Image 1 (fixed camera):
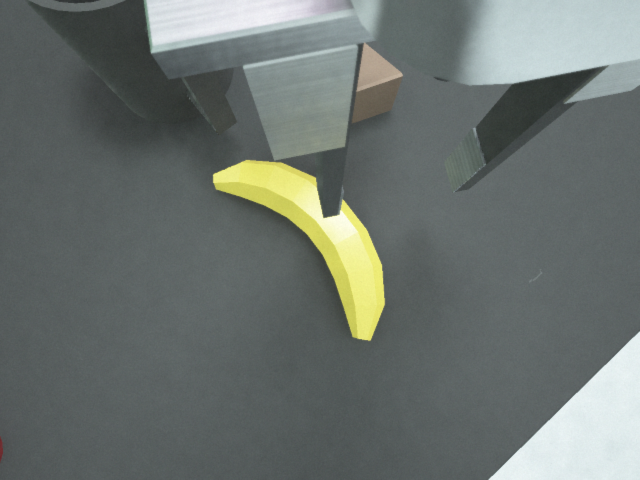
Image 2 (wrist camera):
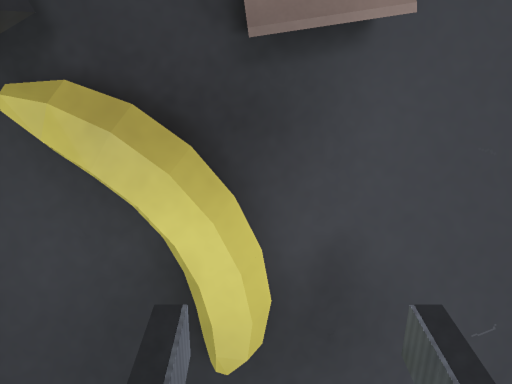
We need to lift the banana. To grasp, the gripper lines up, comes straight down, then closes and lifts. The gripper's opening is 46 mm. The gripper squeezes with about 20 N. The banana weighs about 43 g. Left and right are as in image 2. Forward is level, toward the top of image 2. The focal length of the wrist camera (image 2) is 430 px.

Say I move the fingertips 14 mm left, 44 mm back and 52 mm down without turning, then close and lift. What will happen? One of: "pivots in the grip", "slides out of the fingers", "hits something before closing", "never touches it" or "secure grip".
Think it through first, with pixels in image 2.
Open fingertips: (175, 334) and (302, 334)
Their height above the table: 6 mm
Way in: clear.
The fingers overlap it by 14 mm from their tips.
Width at the pads: 22 mm
Once gripped, the pads press on it about 10° from head-on.
Weight: about 43 g
Center of mass: (180, 226), 48 mm horizontally from the middle of where it's gripped
The pads can hold that.
Answer: secure grip

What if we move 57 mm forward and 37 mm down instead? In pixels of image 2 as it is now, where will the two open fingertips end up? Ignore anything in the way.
(196, 39) and (384, 40)

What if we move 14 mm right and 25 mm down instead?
(255, 267) and (426, 267)

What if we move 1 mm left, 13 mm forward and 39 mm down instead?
(202, 202) and (363, 202)

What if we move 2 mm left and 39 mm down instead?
(202, 242) and (356, 243)
